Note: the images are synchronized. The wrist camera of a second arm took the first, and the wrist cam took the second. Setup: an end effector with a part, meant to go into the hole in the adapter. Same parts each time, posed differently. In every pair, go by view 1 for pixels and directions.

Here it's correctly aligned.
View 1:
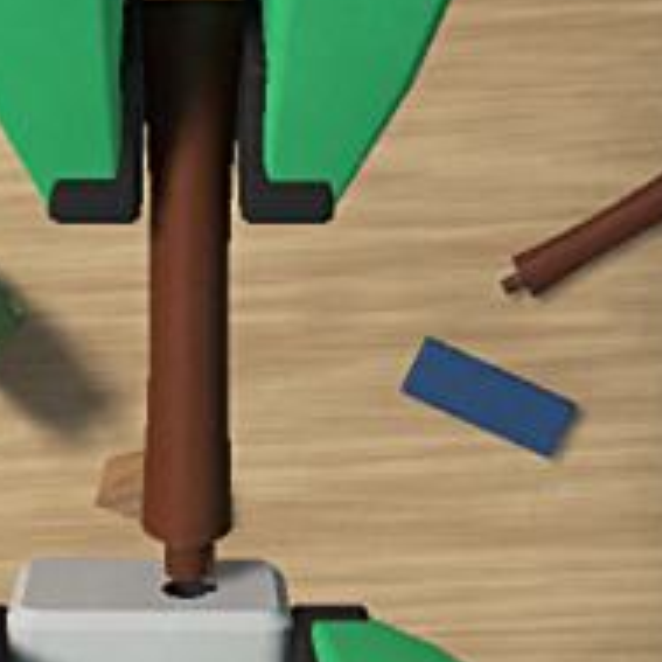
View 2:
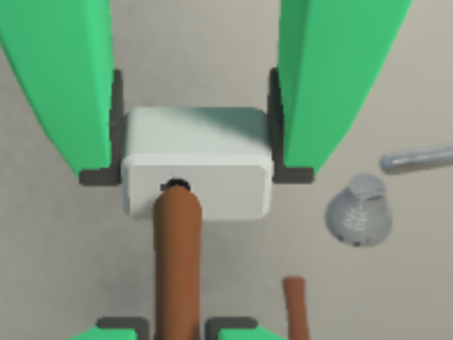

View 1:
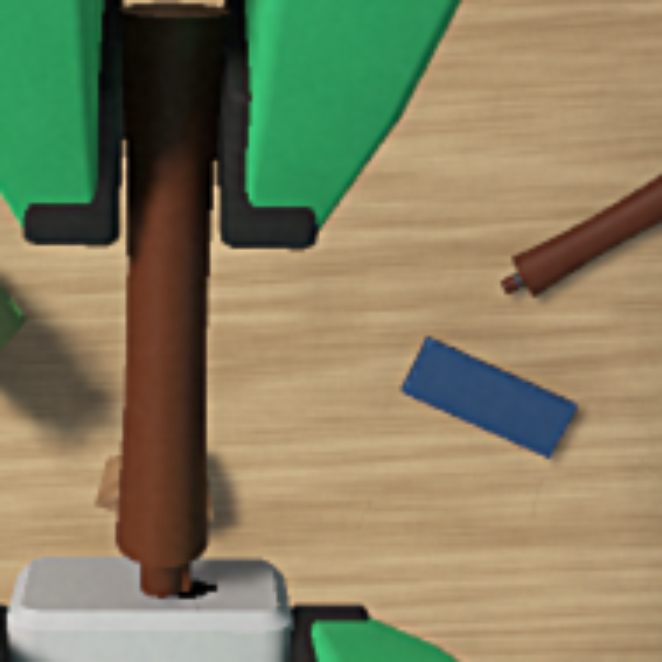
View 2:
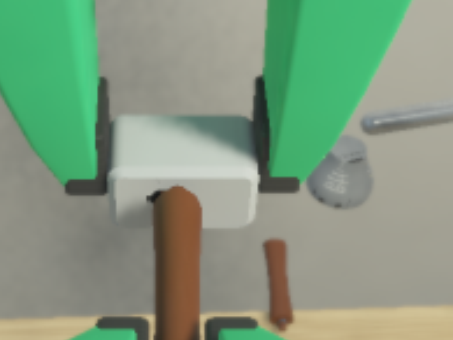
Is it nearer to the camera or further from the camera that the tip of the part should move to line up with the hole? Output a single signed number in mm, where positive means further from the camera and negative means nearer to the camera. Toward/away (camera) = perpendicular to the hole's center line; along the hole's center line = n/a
2.2
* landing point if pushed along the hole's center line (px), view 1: [160, 597]
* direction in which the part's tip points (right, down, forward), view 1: [-0.02, 0.90, 0.43]
